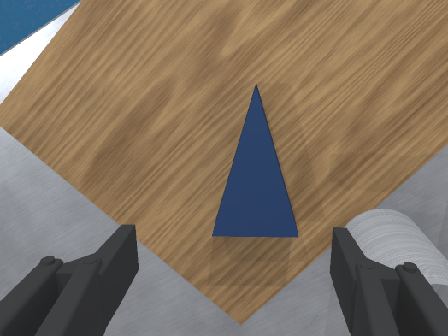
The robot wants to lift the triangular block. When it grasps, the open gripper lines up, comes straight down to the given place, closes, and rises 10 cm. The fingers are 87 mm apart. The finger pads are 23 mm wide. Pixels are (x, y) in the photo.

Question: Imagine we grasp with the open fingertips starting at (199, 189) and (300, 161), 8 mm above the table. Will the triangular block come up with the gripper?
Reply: Yes.
